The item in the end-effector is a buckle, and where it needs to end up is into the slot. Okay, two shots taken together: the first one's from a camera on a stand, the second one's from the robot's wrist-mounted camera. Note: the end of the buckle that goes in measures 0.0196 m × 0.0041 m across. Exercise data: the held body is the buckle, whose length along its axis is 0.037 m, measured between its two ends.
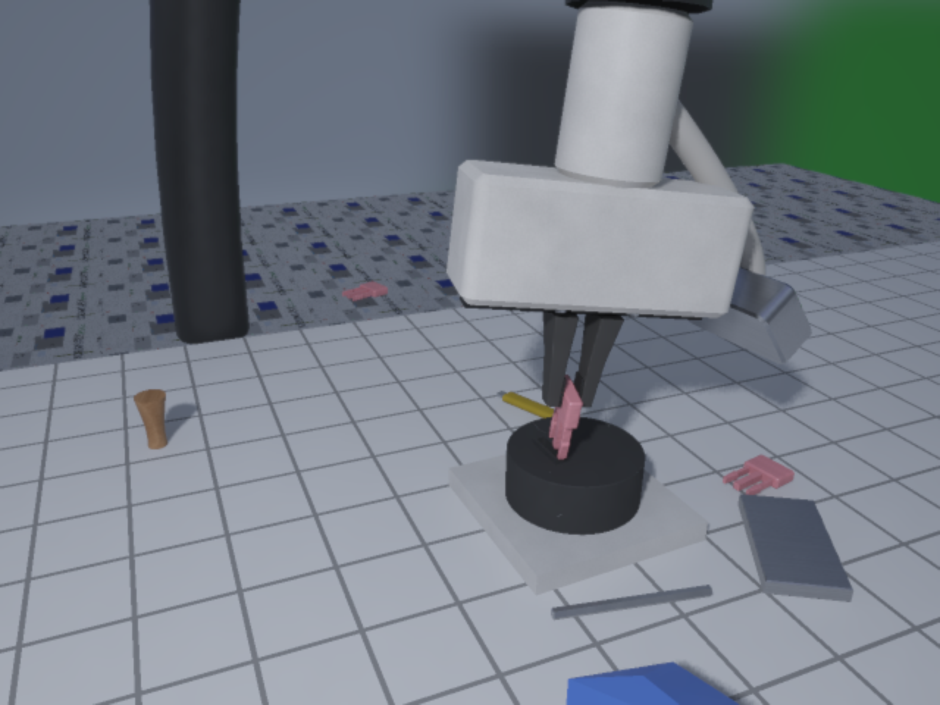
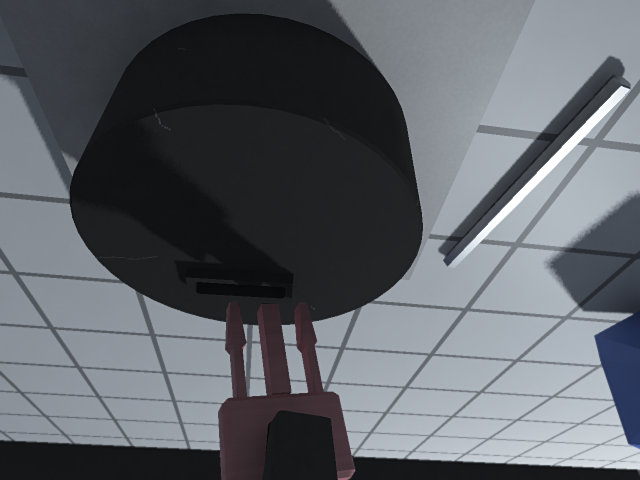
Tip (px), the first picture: (557, 446)
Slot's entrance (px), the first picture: (550, 447)
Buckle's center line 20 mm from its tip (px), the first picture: (563, 415)
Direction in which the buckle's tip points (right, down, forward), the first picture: [-0.09, 0.82, 0.56]
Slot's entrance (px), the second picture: (240, 290)
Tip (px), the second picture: (267, 306)
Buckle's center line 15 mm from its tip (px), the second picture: (275, 370)
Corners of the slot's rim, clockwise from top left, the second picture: (193, 281), (285, 287), (284, 298), (196, 293)
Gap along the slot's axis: 3.7 mm
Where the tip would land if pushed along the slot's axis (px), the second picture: (268, 292)
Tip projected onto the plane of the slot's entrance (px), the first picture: (556, 453)

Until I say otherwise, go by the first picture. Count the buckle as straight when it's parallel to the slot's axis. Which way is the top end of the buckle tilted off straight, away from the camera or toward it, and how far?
Toward the camera, 10 degrees

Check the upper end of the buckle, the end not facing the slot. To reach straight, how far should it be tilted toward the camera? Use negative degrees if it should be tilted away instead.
-10°

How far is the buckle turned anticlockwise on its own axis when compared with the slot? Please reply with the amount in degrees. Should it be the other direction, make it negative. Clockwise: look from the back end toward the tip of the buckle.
-14

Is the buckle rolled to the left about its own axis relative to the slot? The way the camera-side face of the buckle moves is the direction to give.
Yes

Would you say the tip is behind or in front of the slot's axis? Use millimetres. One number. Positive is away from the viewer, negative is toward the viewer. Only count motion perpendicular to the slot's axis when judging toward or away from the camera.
-5.5

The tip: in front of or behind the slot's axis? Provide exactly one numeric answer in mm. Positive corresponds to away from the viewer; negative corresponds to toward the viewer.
-5.5

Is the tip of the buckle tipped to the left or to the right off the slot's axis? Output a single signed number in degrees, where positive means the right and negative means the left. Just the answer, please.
-6

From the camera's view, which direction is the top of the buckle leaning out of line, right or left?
Right

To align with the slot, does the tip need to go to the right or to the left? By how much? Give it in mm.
3.3 mm left

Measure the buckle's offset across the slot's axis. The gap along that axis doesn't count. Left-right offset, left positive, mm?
-3.3 mm
